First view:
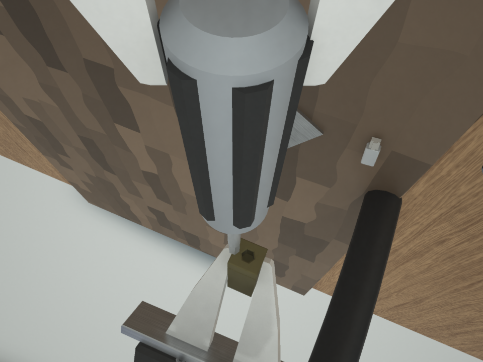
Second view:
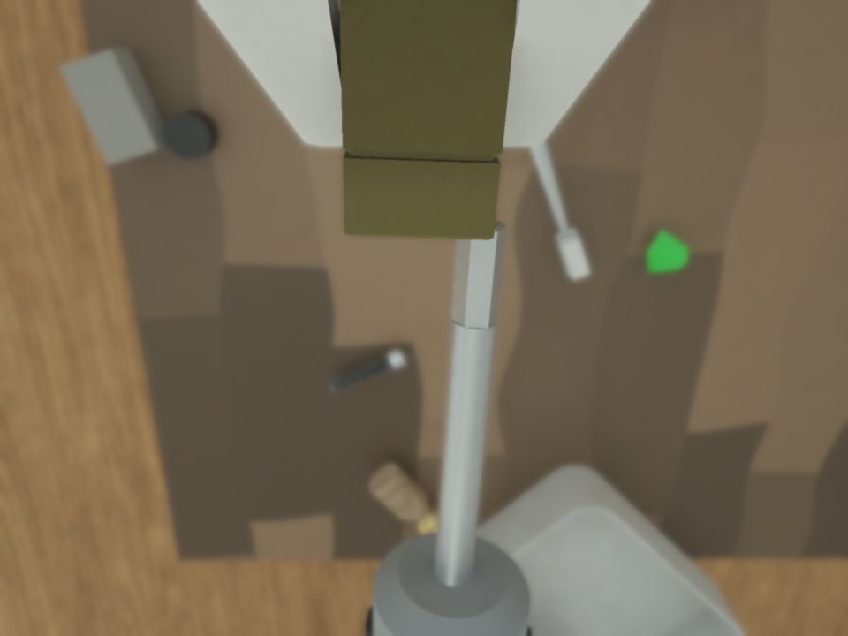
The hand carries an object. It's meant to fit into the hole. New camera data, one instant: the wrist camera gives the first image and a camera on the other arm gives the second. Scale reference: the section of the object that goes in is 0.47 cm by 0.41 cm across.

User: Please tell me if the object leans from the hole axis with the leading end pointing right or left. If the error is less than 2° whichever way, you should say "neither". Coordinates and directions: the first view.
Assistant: neither

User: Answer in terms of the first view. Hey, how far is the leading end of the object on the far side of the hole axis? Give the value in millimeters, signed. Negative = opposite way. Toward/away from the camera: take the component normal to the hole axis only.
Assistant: 1.8

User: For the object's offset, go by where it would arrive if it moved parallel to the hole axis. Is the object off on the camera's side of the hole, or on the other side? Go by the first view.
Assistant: the other side

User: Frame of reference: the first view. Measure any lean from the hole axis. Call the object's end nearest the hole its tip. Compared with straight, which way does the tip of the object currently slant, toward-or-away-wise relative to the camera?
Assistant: Away from the camera

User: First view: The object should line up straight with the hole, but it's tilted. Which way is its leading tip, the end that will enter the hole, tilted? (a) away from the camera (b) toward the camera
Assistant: a
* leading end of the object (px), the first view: (234, 249)
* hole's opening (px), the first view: (248, 255)
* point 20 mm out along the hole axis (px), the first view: (250, 237)
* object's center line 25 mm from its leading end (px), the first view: (234, 228)
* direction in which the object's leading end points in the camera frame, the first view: [-0.02, 0.46, 0.89]
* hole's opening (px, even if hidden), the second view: (417, 218)
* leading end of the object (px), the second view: (482, 222)
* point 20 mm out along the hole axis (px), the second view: (410, 396)
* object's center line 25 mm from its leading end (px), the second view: (464, 442)
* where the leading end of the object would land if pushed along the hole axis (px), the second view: (482, 220)
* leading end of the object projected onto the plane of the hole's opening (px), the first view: (234, 249)
